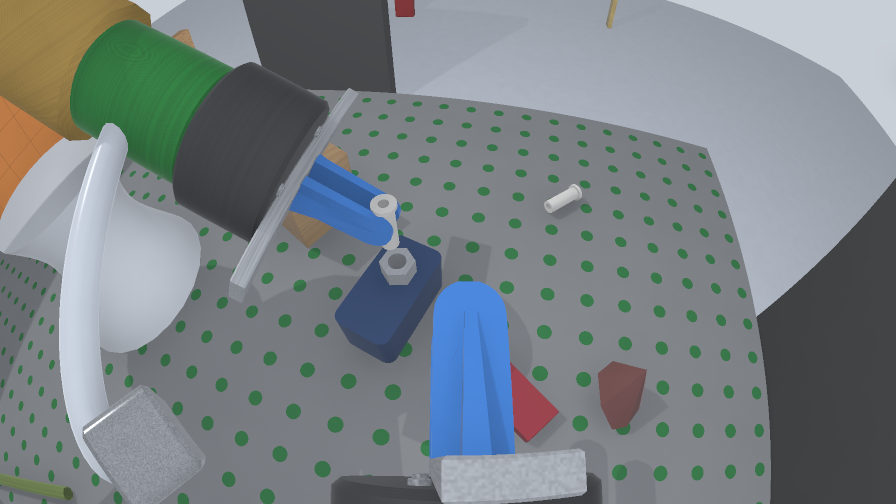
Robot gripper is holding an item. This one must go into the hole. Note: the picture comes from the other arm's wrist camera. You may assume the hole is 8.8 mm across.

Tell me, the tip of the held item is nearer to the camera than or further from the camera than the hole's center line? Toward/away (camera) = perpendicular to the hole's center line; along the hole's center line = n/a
further
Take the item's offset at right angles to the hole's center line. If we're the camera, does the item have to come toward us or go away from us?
toward us
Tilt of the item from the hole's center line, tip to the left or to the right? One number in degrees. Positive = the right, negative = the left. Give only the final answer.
-0.7
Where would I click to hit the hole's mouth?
(397,261)
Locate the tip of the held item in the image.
(390,242)
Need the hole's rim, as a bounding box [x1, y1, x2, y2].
[387, 253, 406, 269]
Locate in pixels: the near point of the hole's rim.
(398,268)
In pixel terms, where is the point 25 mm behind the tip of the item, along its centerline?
(383,205)
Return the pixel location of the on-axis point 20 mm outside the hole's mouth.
(392,235)
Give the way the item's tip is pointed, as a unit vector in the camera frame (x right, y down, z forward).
[0.00, 0.59, 0.81]
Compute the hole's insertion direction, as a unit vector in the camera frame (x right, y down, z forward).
[0.00, 0.57, 0.82]
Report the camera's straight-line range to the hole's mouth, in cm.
18.2 cm
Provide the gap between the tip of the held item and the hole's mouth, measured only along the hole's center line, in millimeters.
9.4 mm
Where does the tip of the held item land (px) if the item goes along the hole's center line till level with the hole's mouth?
(392,254)
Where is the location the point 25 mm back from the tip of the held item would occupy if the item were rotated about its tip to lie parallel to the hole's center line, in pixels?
(383,206)
